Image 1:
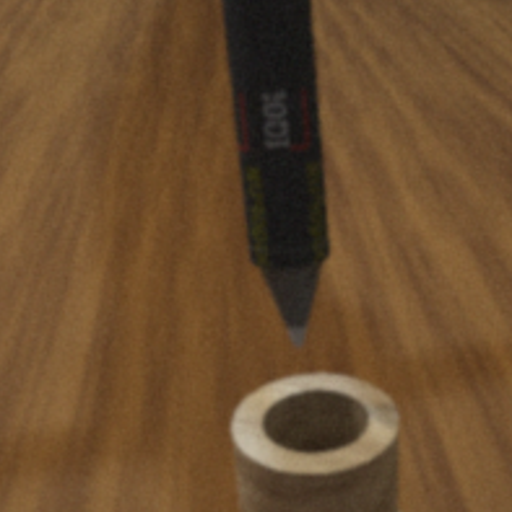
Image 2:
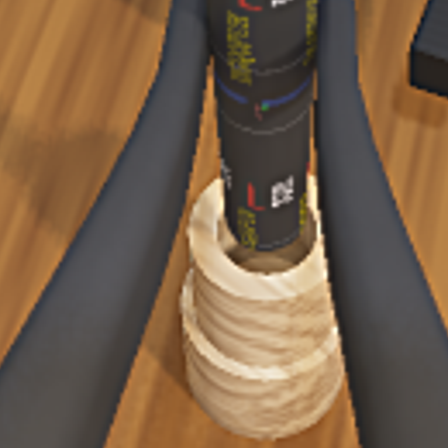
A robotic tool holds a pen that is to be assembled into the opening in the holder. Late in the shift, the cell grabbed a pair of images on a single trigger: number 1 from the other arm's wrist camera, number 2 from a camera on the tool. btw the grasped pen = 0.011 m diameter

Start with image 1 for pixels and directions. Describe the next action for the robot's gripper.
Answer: Tilt the pen's tail end 2° to the right and 9° nearer to the camera, pivoting on its leading end. Move the pen 1.9 mm to the right and 7.0 mm nearer to the camera. Then slide it straight in.
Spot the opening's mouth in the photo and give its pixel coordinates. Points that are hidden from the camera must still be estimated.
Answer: (315, 419)
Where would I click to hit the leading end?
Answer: (298, 345)
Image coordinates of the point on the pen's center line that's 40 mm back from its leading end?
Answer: (271, 54)
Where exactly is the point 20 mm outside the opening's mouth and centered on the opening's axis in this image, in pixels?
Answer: (310, 294)
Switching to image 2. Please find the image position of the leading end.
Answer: (266, 246)
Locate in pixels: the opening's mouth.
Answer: (267, 229)
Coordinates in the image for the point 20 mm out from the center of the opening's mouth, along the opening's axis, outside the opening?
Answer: (267, 157)
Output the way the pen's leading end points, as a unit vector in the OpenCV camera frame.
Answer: [-0.02, 0.45, 0.89]
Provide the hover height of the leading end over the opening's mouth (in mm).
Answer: 8.1 mm
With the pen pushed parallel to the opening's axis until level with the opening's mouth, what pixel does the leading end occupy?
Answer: (266, 273)
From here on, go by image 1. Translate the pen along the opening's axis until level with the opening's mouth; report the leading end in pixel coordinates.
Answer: (301, 392)
